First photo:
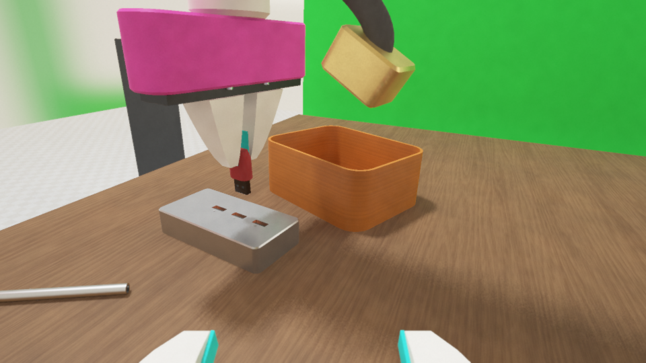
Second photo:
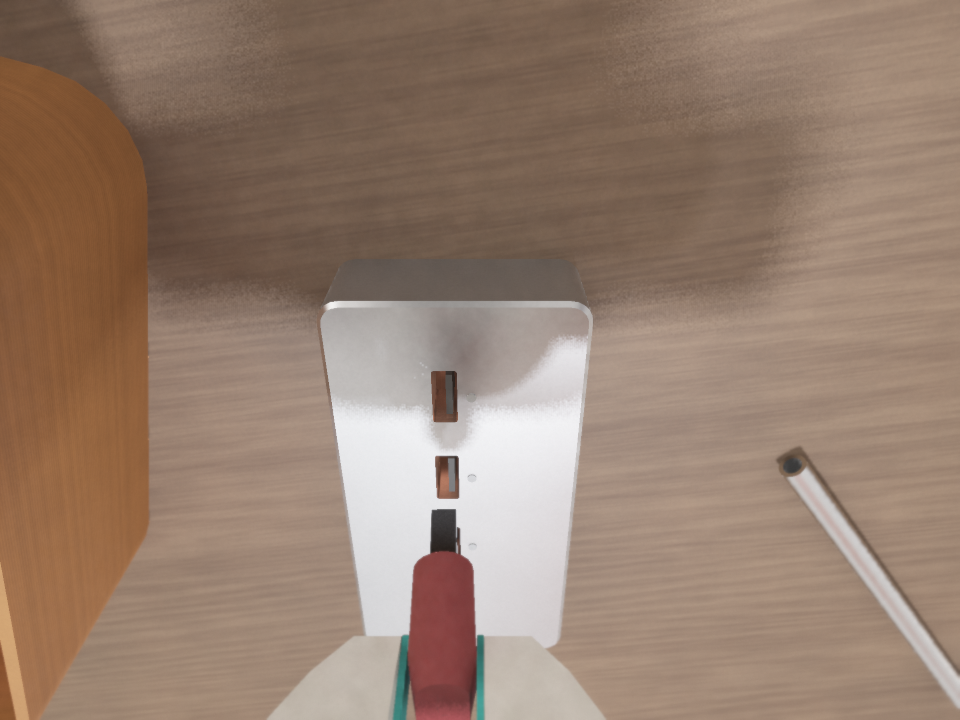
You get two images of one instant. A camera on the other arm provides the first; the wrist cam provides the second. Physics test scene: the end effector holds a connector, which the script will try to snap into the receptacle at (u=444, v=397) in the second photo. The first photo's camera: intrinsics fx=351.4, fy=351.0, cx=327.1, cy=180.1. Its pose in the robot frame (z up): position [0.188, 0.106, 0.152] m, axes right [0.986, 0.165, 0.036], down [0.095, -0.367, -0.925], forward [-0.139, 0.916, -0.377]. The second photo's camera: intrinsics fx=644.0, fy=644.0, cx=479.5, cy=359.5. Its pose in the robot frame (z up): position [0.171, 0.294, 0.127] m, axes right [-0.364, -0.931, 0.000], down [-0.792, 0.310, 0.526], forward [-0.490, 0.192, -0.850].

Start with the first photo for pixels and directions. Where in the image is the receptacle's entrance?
(260,223)
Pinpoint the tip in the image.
(243,192)
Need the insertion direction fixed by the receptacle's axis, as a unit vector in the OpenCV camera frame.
[-0.04, 0.93, 0.38]
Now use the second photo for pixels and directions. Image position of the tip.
(444,531)
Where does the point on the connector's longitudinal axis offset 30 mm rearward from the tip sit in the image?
(443,687)
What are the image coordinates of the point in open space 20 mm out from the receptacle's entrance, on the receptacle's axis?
(439,462)
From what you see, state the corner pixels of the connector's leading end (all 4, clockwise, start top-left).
(431,508), (456,507), (457,553), (433,554)
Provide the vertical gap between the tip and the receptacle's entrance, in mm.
21.7 mm
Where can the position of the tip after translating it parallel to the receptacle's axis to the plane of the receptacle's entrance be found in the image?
(449,455)
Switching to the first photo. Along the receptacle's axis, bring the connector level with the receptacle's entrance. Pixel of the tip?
(244,218)
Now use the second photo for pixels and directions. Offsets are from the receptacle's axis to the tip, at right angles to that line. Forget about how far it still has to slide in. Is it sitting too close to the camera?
No
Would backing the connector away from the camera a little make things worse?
Yes
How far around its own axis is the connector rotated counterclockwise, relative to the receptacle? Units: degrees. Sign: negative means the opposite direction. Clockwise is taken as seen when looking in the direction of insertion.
0.0
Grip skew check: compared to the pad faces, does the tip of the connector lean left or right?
Left
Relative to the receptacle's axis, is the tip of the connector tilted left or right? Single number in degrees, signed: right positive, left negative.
-2.2
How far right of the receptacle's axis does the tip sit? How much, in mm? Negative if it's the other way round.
1.8
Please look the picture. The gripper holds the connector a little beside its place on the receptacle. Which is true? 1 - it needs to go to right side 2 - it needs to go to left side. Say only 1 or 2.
2
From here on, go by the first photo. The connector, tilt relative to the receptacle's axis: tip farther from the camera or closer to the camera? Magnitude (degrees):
Farther, 1.3°
